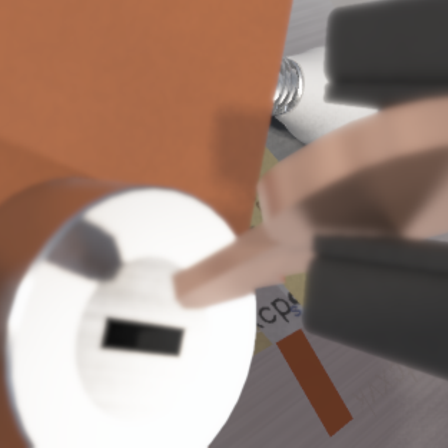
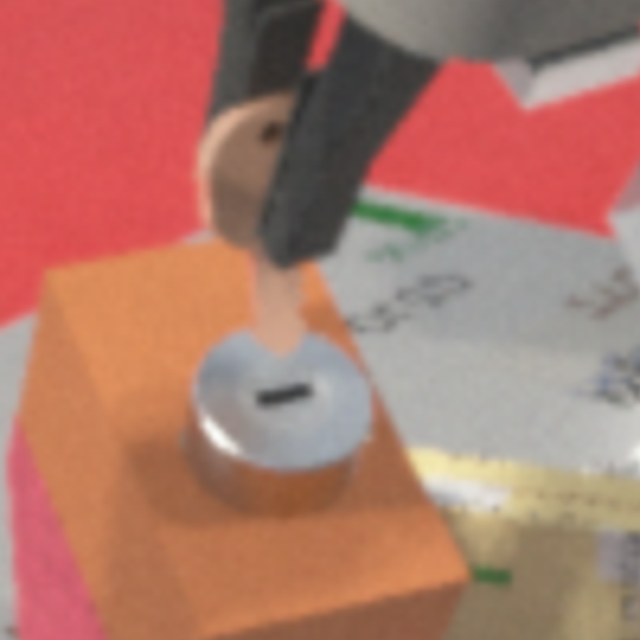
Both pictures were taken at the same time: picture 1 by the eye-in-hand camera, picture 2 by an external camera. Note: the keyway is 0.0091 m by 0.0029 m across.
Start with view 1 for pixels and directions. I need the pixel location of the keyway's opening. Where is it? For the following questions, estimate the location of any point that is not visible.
(144, 338)
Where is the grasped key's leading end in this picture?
(193, 297)
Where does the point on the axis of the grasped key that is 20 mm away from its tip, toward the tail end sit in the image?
(341, 218)
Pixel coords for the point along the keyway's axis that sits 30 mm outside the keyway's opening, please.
(395, 397)
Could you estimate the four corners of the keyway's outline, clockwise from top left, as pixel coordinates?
(105, 315), (187, 326), (180, 359), (98, 349)
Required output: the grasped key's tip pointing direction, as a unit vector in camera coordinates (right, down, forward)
[-0.65, 0.43, 0.62]
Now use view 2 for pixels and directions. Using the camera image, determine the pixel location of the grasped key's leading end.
(284, 350)
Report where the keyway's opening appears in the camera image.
(284, 395)
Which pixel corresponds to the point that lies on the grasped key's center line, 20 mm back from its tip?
(274, 227)
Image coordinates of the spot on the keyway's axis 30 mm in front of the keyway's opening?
(329, 259)
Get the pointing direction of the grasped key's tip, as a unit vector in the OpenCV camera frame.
[0.13, 0.78, 0.61]
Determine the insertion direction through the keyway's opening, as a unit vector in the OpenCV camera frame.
[-0.12, 0.52, 0.84]
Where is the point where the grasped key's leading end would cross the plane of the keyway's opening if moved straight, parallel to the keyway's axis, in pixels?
(276, 372)
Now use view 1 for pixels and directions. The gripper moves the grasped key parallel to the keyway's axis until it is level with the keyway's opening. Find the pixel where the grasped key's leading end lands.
(157, 290)
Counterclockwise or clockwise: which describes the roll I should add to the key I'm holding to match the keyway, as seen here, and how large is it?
Clockwise, 8°.
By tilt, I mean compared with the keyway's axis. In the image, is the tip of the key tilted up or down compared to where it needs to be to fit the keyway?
down
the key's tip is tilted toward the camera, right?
no
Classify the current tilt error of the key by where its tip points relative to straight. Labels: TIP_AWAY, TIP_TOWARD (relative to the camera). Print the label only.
TIP_AWAY
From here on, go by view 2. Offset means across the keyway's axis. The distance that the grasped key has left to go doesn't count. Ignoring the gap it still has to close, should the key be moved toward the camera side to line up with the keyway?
Yes
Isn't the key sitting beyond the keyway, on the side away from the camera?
Yes
